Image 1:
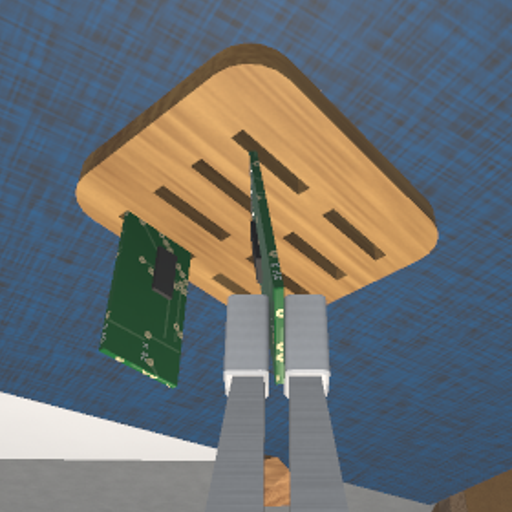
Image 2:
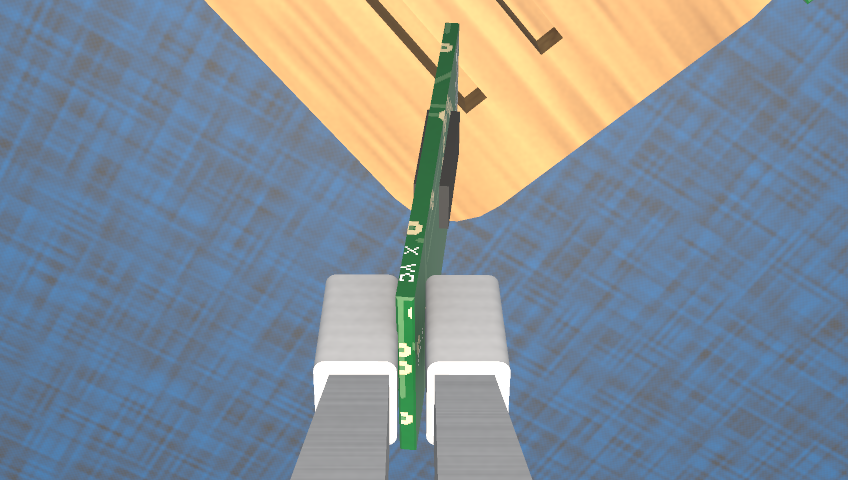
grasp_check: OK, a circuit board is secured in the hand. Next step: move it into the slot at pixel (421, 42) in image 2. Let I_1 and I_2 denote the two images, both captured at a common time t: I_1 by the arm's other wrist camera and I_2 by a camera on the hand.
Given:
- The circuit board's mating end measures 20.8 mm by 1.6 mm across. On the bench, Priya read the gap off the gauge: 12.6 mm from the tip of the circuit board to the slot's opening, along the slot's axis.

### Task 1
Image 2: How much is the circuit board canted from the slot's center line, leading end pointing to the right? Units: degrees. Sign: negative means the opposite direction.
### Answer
8

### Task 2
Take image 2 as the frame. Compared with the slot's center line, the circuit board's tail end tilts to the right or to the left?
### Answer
left

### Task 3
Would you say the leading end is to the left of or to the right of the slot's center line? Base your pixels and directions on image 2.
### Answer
right

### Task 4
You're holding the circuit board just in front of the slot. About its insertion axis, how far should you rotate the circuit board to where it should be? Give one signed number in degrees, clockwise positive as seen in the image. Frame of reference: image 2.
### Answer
-41°

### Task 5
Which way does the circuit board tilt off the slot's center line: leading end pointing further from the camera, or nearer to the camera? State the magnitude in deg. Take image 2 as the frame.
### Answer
nearer, 13 degrees

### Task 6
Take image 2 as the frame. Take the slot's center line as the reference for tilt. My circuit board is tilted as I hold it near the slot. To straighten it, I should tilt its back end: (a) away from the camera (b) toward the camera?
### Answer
b

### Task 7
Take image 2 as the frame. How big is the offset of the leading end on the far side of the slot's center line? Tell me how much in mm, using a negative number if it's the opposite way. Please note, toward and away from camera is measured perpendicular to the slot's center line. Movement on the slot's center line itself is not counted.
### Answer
3
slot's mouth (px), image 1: (271, 163)
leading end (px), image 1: (254, 195)
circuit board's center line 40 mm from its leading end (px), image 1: (276, 321)
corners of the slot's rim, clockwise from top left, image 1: (230, 137), (242, 129), (310, 188), (298, 195)
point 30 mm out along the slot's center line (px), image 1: (270, 268)
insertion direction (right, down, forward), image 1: [0.00, -0.78, 0.62]
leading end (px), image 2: (451, 98)
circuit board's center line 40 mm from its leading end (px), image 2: (412, 345)
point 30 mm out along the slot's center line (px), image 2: (423, 133)
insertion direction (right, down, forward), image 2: [-0.01, -0.48, 0.88]
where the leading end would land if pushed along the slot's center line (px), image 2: (448, 63)
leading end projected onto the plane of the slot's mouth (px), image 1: (255, 154)
